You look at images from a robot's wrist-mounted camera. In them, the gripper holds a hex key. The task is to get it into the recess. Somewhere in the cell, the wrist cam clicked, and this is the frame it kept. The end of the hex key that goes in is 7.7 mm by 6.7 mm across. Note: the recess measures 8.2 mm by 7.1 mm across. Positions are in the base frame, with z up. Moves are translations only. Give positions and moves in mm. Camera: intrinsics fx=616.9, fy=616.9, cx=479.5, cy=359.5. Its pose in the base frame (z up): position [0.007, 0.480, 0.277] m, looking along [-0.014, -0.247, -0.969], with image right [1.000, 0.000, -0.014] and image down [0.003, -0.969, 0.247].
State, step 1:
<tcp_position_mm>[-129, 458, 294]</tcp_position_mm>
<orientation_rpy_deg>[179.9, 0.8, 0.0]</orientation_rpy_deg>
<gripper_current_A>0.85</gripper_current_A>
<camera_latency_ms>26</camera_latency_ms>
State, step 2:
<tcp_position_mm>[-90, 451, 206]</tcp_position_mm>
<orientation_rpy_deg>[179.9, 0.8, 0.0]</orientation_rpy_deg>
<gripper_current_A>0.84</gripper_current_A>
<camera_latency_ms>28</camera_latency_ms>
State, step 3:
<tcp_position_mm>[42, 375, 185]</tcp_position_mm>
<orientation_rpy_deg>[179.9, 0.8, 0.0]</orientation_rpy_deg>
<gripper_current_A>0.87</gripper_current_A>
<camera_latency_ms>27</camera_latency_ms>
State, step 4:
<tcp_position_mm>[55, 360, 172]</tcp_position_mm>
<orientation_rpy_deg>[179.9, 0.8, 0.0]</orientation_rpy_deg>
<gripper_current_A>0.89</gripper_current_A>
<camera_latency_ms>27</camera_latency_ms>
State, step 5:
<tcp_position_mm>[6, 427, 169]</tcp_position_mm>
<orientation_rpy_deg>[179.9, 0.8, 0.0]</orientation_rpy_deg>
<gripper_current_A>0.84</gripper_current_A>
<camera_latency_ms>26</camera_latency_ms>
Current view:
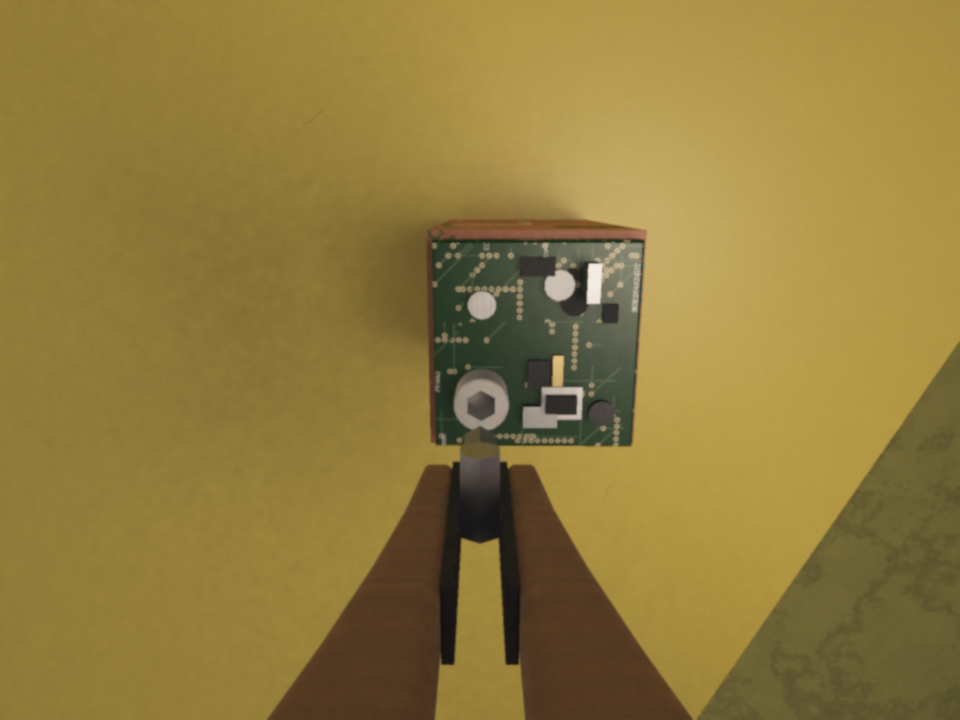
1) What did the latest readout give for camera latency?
26 ms
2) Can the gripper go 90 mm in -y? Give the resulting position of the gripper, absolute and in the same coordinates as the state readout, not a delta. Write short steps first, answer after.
Now at [6, 427, 169]
Move by [0, -90, 0]
x: 6 + 0 = 6
y: 427 - 90 = 337
z: 169 + 0 = 169
=> [6, 337, 169]
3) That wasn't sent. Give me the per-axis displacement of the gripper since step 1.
[135, -31, -125]
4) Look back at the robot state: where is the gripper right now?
[6, 427, 169]
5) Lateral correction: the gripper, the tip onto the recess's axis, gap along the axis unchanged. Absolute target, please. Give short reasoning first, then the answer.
Now at [6, 427, 169]
Move by [0, 2, 0]
x: 6 + 0 = 6
y: 427 + 2 = 429
z: 169 + 0 = 169
=> [6, 429, 169]
